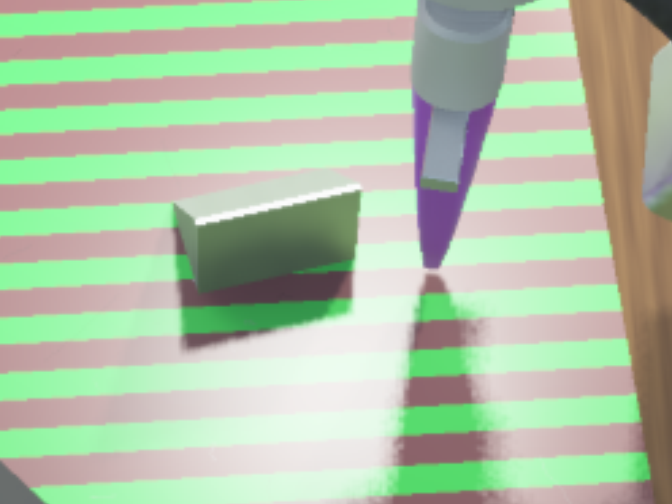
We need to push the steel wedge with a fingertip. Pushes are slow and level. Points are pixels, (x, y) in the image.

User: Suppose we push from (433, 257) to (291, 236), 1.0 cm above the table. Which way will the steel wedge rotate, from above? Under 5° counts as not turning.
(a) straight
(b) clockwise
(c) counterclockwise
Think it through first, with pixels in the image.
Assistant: In the image, it goes mostly left.
The center of mass is at (268, 220). Projected to the push's height, it's at (268, 229).
The push's line passes through the center of mass.
Pushing left, through the center of mass, slides it with almost no turn.
Answer: a
